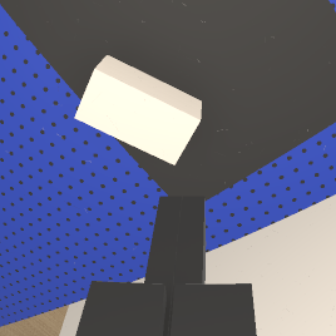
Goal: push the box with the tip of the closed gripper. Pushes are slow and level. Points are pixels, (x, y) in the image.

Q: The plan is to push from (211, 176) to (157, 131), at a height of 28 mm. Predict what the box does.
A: It slides along with almost no turn.
